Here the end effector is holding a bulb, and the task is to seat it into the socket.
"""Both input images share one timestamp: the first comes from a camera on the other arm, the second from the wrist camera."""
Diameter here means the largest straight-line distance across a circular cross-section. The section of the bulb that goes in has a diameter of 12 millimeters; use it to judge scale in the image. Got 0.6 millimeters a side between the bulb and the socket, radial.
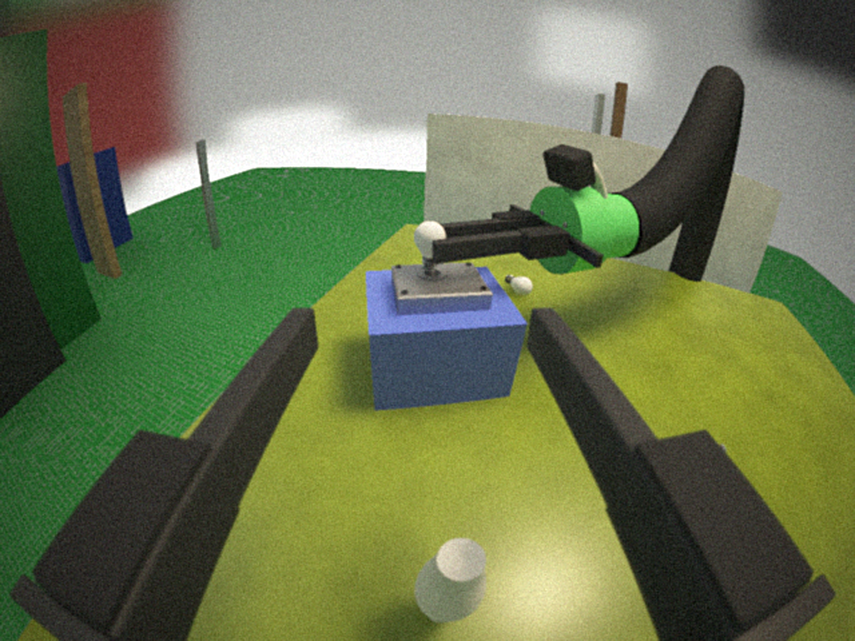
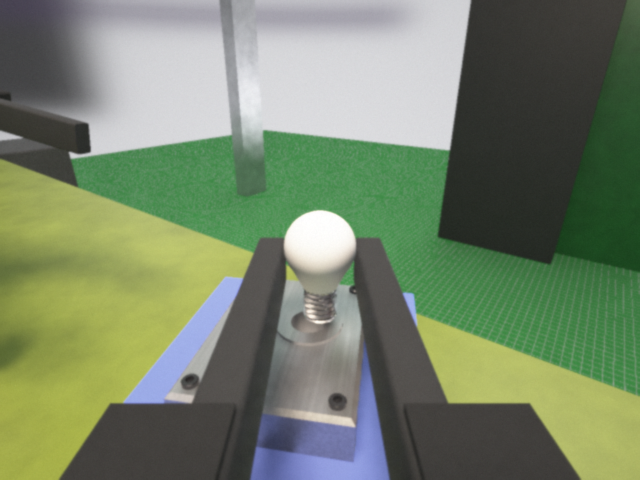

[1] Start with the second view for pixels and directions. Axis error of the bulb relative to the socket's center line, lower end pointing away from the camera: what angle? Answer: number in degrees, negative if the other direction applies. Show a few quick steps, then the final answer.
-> If it were straight, the bulb would be seen about 55° from end-on
It's seen about 57° from end-on
Its top leans 57 - 55 = 2° farther from the camera, so its lower end points closer to the camera
Answer: -2
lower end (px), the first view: (429,268)
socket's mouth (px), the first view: (432,272)
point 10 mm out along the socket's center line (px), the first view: (432,261)
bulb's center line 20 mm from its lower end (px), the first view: (429,244)
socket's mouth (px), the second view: (309,321)
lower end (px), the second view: (320,314)
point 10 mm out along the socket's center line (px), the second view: (308,297)
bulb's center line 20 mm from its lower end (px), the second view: (320,264)
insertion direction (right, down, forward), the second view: [0.00, 0.91, 0.40]
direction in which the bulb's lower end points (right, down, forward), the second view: [0.00, 0.93, 0.37]
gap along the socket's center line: 2.0 mm
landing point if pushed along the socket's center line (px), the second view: (320,319)
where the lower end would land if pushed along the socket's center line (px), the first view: (429,270)
